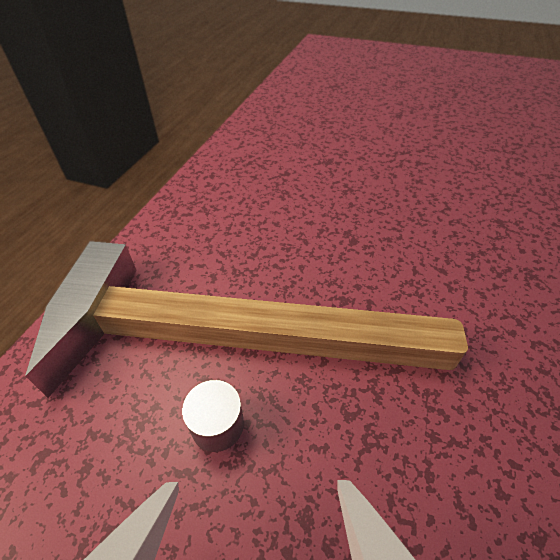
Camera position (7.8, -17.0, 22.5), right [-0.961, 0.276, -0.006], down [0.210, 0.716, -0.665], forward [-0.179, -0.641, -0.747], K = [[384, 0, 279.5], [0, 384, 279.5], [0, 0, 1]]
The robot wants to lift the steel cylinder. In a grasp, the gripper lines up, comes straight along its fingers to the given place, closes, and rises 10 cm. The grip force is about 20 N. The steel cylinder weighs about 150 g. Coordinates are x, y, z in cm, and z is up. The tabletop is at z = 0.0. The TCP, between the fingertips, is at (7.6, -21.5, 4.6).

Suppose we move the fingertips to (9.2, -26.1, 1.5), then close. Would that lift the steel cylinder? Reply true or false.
true
